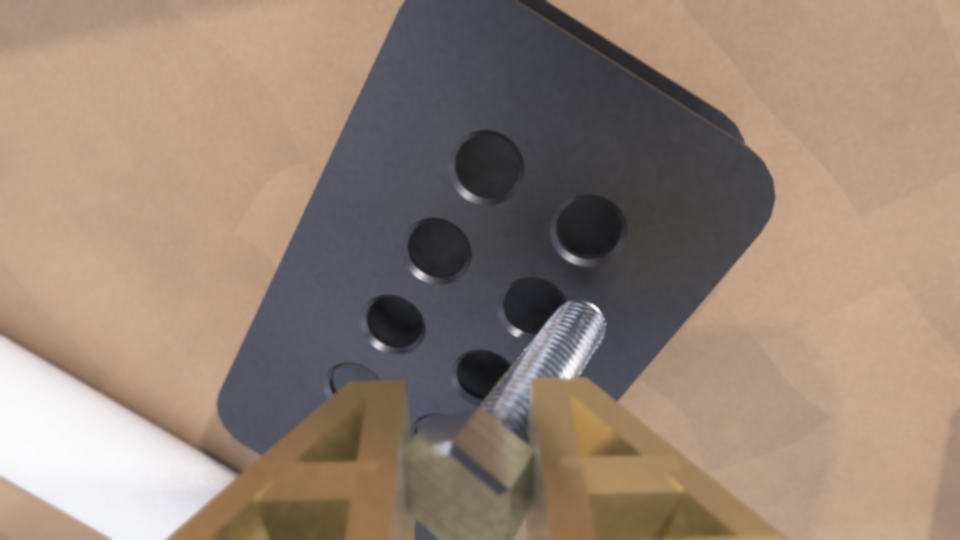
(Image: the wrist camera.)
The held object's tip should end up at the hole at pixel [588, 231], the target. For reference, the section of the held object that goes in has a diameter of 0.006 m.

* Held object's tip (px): [581, 322]
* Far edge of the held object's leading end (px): [579, 344]
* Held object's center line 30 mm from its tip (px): [458, 491]
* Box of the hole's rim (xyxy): [555, 199, 621, 261]
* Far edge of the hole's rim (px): [585, 261]
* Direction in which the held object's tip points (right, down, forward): [0.44, -0.37, 0.82]
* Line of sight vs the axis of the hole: 21 deg
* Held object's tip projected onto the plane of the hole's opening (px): [583, 299]
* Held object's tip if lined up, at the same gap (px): [586, 250]

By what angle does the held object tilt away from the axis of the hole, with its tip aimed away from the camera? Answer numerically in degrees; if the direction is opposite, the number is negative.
-1

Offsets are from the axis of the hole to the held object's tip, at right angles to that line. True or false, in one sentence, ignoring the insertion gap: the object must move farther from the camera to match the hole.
False, it must not move farther from the camera.

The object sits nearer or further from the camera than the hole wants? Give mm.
Further, 8.8 mm.

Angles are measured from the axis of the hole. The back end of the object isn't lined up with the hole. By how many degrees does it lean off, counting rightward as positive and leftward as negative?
-16°
